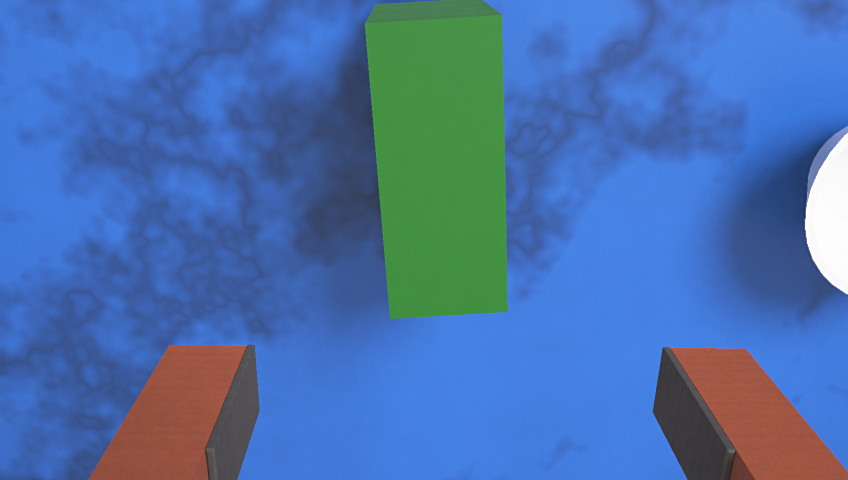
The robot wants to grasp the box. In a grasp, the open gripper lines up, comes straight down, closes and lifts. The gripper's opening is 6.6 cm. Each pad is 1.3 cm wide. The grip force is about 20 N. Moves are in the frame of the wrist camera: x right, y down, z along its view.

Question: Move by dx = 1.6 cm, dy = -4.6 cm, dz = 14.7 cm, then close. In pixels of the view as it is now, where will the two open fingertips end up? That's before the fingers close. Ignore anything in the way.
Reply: (393, 175) and (574, 177)

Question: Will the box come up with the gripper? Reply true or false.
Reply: false
